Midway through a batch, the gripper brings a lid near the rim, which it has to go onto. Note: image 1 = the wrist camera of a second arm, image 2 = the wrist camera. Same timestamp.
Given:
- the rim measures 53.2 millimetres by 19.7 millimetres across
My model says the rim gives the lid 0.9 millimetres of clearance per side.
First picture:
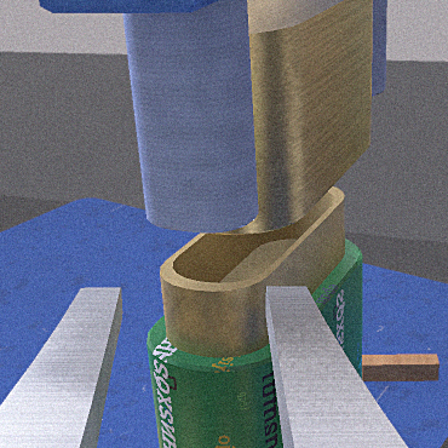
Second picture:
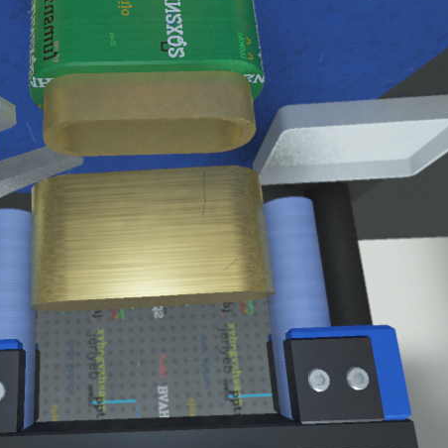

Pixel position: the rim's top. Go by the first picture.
[259, 229]
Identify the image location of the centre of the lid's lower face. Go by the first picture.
[275, 174]
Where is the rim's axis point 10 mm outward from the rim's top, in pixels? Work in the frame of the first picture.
[256, 178]
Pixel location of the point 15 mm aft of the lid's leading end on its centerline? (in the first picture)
[272, 89]
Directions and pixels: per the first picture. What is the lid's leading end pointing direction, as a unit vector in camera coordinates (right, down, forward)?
[0.07, 0.89, 0.45]
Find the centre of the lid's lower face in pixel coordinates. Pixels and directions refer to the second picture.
[145, 187]
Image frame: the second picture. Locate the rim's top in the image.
[149, 138]
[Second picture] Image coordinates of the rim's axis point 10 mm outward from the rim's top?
[151, 174]
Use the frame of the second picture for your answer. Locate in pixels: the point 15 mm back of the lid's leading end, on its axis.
[149, 244]
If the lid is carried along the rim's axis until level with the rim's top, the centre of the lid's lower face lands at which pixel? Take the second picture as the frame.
[143, 146]
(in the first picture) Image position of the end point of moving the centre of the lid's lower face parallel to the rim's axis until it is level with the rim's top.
[278, 234]
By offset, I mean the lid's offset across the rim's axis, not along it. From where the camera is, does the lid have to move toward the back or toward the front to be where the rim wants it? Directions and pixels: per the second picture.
front
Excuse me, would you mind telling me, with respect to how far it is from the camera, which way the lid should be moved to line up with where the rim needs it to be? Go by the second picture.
Nearer the camera
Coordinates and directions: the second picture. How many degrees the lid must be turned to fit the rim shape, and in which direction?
3° clockwise
